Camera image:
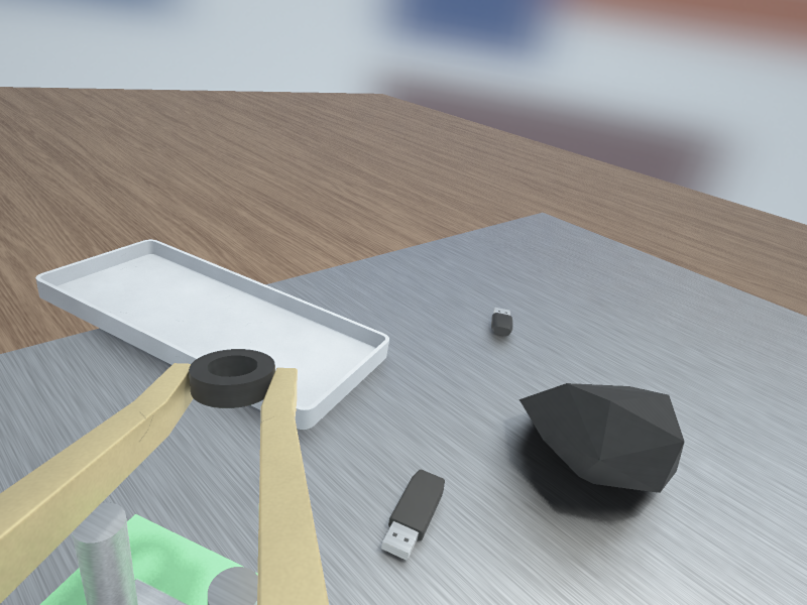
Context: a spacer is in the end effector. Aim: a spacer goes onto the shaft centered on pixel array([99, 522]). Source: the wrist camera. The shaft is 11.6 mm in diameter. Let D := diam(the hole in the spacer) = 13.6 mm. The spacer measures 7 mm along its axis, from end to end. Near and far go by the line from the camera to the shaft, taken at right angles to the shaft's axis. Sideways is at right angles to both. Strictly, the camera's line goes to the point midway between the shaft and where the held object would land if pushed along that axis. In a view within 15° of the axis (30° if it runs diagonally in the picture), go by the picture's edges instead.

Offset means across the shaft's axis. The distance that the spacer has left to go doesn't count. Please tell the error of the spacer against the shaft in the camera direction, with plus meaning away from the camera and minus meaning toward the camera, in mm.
+22.3 mm
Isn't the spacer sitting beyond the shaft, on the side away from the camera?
Yes
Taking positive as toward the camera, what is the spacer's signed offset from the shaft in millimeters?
-22.3 mm
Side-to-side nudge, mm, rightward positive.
-34.3 mm
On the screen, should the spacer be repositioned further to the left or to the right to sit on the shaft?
It should be repositioned further to the left.
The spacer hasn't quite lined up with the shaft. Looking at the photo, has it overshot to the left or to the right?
It has overshot to the right.
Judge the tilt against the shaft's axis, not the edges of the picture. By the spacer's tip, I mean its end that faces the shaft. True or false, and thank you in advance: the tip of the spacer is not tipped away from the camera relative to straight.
True
